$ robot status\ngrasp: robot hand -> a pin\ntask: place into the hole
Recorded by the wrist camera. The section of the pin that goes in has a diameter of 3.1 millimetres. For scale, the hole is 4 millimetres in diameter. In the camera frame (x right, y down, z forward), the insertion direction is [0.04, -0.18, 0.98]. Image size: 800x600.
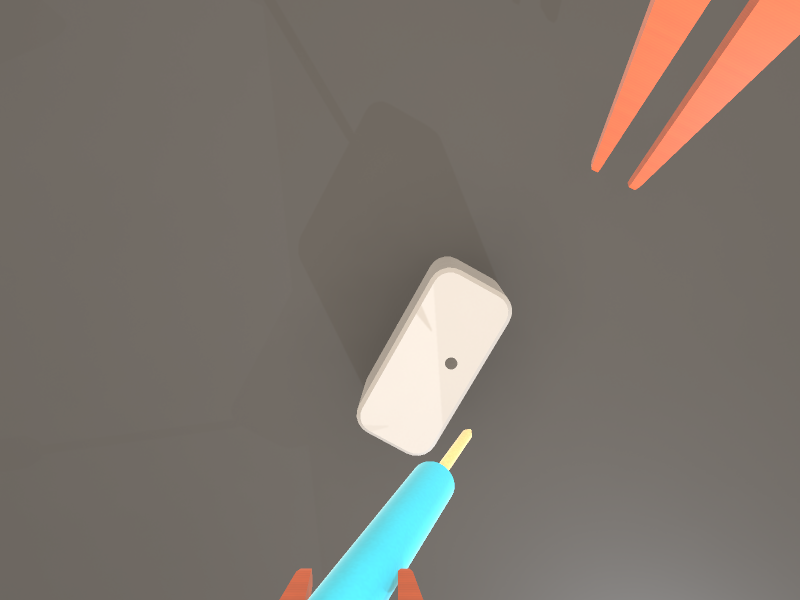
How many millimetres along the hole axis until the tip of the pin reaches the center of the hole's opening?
15.5 mm
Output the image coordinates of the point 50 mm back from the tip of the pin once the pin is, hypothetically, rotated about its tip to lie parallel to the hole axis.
(485, 513)
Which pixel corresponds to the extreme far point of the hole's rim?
(452, 369)
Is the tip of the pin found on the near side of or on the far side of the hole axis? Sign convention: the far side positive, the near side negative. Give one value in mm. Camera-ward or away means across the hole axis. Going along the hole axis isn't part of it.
16.7
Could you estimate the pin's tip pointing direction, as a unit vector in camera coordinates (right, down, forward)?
[0.33, -0.13, 0.94]
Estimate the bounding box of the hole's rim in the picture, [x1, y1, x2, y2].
[444, 357, 457, 369]
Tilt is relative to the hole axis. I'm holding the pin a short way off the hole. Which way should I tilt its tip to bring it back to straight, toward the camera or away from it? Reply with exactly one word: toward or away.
toward
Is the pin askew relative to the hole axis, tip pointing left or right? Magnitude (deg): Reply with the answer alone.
right, 16°
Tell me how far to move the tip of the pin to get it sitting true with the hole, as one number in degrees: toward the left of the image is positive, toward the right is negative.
16°
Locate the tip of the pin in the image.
(470, 429)
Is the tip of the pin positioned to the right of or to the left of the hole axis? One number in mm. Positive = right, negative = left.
2.7
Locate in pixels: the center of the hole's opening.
(451, 363)
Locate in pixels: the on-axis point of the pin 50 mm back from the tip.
(421, 499)
